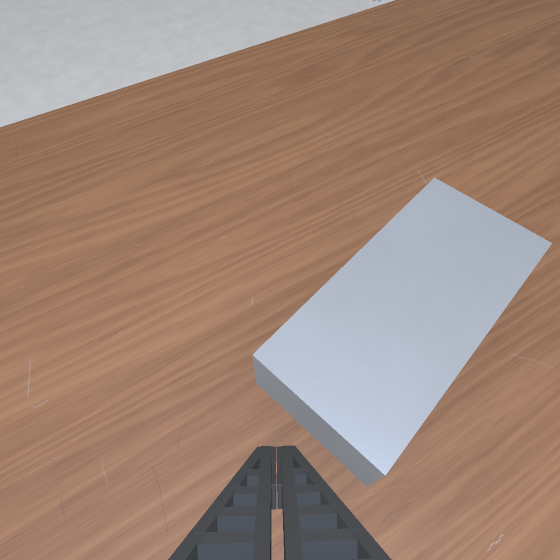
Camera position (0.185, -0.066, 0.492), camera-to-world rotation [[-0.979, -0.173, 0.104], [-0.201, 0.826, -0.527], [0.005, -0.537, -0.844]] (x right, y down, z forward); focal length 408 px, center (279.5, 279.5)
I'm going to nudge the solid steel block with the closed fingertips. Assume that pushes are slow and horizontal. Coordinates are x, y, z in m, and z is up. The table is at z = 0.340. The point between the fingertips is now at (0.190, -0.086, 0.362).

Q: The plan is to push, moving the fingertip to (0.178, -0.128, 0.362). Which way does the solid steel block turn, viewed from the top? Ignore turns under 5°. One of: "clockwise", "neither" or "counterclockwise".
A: clockwise

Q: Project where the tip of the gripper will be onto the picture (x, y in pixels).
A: (335, 336)

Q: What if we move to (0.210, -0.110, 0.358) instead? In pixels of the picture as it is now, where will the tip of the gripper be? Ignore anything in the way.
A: (231, 372)

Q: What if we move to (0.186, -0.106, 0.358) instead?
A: (301, 395)

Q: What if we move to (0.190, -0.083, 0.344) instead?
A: (274, 474)

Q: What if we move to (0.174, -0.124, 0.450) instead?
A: (425, 133)

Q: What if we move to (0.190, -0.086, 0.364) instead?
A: (276, 455)
